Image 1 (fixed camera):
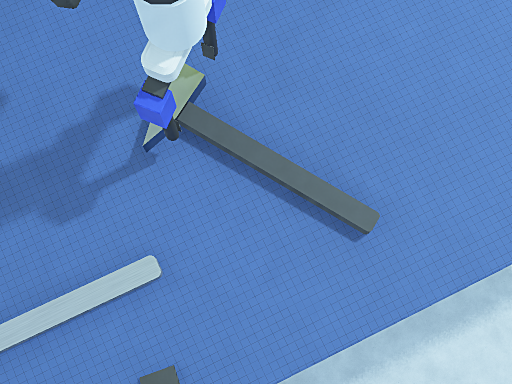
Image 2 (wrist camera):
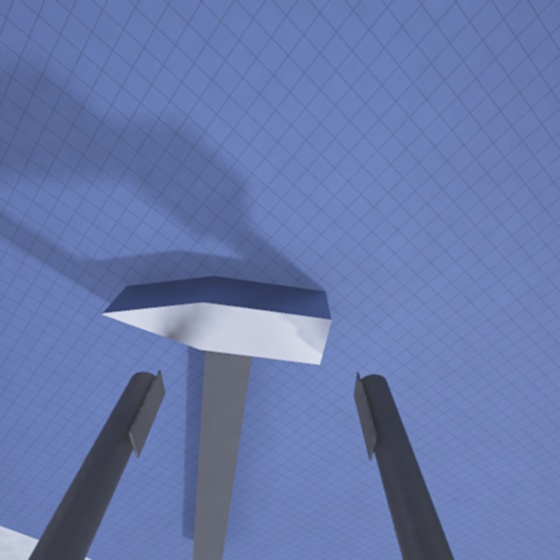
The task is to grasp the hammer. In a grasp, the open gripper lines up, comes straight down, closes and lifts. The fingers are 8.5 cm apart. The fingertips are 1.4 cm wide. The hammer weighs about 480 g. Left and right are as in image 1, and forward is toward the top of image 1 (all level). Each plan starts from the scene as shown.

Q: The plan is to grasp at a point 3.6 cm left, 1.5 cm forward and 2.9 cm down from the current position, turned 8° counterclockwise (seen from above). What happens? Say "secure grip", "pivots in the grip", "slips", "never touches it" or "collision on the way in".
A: collision on the way in

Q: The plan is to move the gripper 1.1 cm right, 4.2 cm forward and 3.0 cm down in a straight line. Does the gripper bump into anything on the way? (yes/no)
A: yes

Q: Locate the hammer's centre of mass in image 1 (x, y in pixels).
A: (188, 112)

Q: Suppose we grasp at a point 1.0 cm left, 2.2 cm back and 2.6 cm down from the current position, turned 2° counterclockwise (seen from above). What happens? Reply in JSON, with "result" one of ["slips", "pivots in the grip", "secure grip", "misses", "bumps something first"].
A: {"result": "bumps something first"}

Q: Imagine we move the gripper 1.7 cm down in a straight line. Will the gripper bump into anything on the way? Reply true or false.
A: false

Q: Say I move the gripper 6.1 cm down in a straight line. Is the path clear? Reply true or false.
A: false

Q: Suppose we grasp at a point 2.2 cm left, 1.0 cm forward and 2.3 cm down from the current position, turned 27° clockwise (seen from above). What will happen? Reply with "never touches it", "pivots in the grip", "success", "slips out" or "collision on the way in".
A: slips out

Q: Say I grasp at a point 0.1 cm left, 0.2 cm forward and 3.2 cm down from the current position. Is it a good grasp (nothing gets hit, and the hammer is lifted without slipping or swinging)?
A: Yes.

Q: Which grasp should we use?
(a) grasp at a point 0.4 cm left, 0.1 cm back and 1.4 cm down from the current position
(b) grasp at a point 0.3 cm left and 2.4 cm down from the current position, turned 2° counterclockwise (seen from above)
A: (b)

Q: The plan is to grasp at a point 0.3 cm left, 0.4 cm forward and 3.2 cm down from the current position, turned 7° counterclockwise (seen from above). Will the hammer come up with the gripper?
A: Yes.

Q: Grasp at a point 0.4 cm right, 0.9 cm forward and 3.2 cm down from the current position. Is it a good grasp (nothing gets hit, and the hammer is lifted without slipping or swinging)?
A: Yes

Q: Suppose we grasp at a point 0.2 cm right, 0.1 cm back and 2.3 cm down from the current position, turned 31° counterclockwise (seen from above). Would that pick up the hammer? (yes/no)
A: no
